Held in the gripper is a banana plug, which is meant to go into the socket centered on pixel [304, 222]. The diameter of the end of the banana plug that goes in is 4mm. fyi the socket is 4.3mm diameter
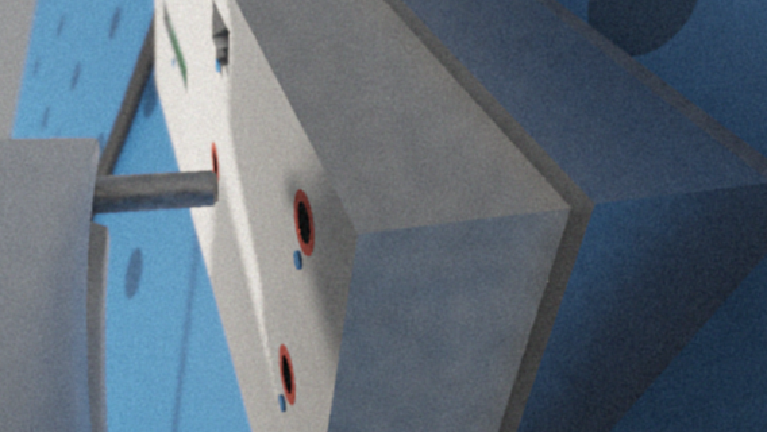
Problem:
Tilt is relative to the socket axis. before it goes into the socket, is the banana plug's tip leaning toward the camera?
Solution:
yes
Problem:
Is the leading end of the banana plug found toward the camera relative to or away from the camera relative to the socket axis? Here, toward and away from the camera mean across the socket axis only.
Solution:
away
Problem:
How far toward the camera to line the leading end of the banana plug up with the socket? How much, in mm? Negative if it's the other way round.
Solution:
8.2
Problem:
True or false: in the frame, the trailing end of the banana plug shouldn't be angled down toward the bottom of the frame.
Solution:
False
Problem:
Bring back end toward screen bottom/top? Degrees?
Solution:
Toward screen bottom, 3°
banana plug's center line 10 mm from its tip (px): (125, 193)
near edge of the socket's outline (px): (310, 222)
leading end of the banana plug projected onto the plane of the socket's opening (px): (277, 181)
